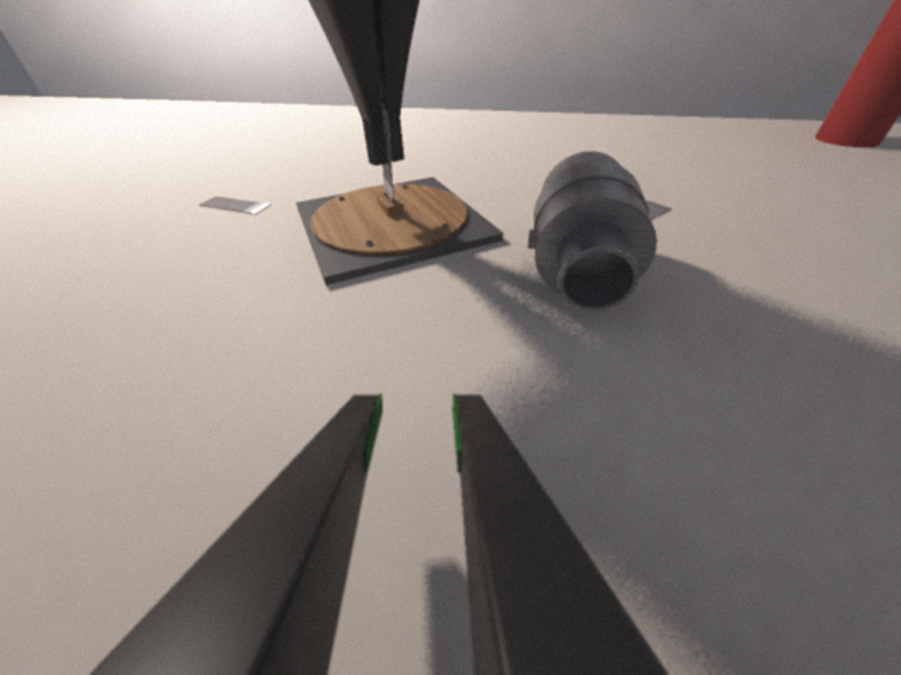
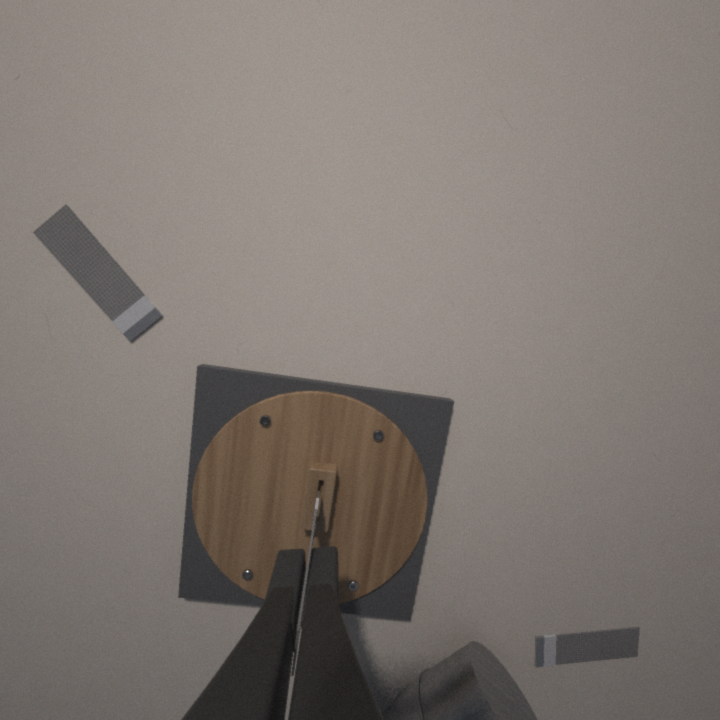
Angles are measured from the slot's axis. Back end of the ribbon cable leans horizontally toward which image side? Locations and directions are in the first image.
Right

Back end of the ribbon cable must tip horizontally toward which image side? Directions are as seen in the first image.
Left

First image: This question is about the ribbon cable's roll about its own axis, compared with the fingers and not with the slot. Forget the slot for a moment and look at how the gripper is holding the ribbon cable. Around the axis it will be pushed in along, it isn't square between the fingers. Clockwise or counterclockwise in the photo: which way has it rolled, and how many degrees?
clockwise, 10 degrees

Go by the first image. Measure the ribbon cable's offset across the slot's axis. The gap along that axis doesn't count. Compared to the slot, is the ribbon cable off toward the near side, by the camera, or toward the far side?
Toward the near side, 2.3 mm.

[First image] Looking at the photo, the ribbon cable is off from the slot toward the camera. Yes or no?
Yes

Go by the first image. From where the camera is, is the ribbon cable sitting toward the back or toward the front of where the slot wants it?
front

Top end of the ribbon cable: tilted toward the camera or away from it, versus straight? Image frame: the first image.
Toward

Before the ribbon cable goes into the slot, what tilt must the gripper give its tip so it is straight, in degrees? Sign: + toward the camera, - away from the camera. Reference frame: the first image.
+9°
